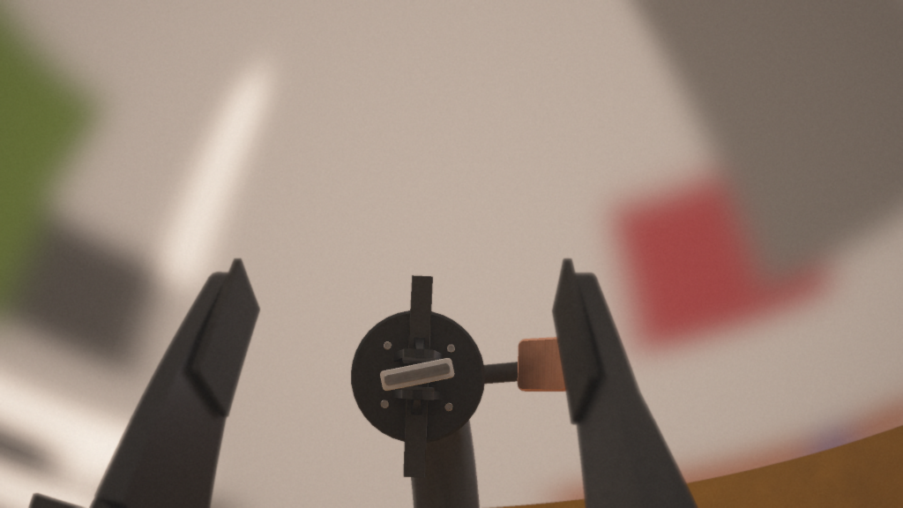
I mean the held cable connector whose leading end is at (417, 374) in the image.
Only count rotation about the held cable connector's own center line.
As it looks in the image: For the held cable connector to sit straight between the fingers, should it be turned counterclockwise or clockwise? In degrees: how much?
14° clockwise
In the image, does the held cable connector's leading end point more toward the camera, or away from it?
Toward
